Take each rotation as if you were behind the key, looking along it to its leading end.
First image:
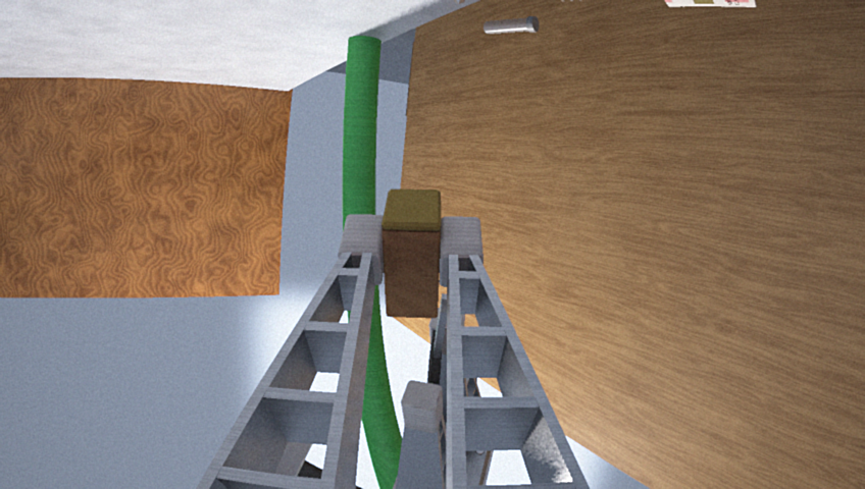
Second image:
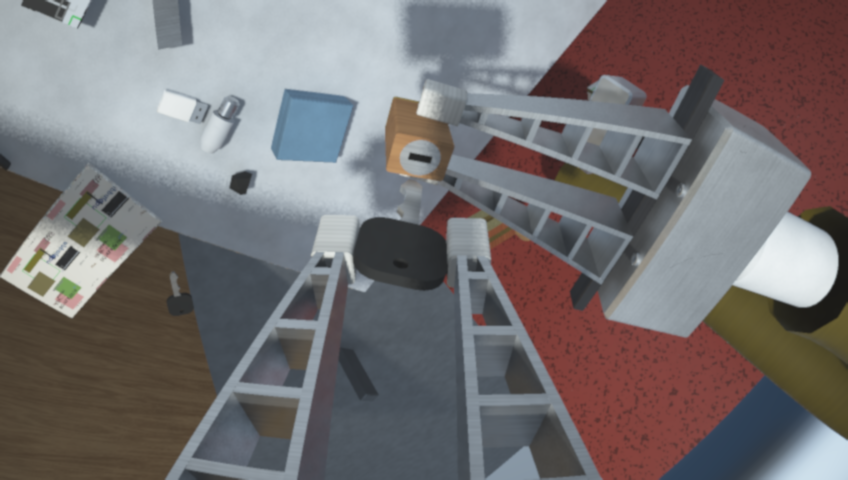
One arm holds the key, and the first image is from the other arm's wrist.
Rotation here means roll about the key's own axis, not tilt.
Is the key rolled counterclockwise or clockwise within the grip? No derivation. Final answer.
clockwise
